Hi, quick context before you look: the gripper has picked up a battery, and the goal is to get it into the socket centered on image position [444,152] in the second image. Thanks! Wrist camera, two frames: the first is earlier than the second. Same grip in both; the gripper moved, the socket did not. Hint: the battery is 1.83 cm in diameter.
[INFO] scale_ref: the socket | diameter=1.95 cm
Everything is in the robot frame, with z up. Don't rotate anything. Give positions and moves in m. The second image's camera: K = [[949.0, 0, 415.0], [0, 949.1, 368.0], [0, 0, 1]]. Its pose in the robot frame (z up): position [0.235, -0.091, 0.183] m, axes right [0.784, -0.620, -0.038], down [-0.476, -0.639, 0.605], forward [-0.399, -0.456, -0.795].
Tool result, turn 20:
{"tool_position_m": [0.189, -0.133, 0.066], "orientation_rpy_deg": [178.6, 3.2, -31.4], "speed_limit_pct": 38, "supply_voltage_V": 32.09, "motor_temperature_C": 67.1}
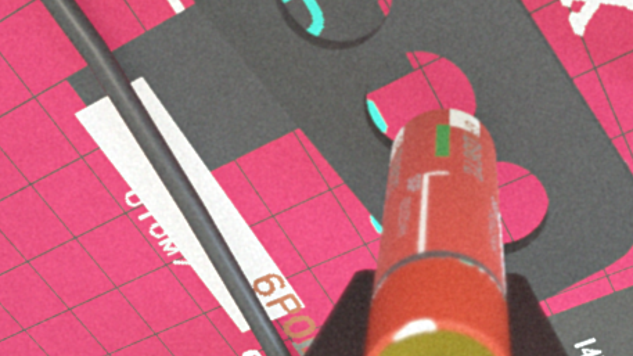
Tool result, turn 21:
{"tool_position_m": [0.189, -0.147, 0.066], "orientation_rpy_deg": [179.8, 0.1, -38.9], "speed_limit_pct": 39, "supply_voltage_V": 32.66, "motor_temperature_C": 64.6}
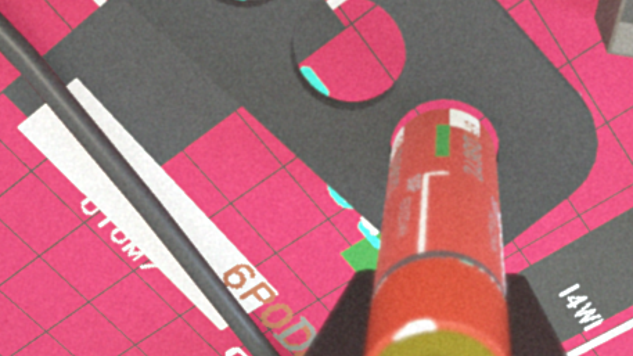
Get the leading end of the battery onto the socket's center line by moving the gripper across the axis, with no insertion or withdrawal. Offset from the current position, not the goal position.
[0.000, 0.000, 0.000]
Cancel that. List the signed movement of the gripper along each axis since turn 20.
[0.000, -0.014, 0.000]
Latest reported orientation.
[179.8, 0.1, -38.9]
